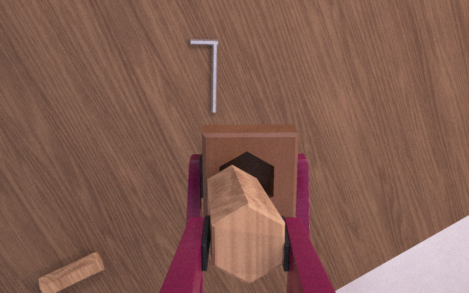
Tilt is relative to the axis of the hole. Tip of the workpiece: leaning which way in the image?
Left
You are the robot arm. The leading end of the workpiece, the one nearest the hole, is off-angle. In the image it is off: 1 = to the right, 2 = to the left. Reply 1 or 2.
2
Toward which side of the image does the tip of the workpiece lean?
Left
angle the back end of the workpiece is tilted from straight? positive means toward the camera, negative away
+6°
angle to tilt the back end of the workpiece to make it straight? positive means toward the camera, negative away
-6°
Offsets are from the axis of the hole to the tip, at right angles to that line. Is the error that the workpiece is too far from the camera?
Yes
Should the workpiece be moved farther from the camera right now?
No
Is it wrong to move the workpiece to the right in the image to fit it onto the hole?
No
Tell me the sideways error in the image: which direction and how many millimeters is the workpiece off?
Left, 6.1 mm
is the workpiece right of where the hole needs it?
no
